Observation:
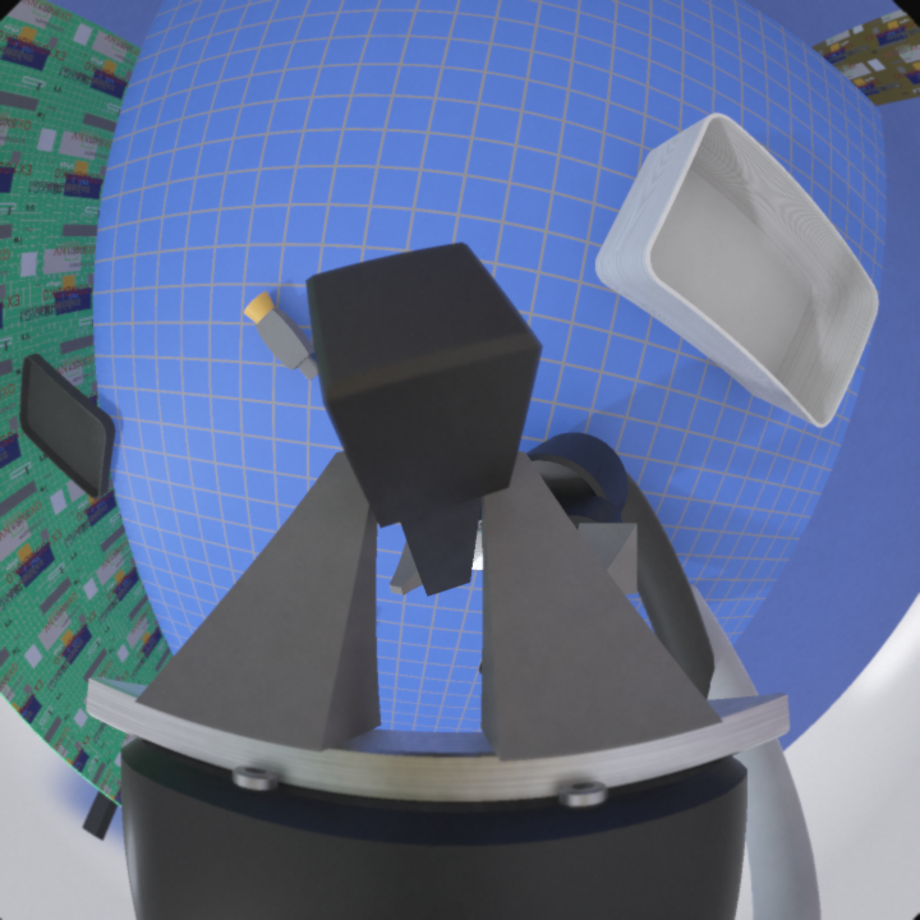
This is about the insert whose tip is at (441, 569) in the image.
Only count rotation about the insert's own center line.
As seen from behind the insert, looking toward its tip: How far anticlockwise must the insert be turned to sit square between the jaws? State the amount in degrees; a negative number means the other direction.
-19.2
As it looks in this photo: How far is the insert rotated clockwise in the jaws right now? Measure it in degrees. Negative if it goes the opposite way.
-19.2
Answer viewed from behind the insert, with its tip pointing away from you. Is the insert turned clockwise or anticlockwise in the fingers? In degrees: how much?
Anticlockwise, 19.2 deg
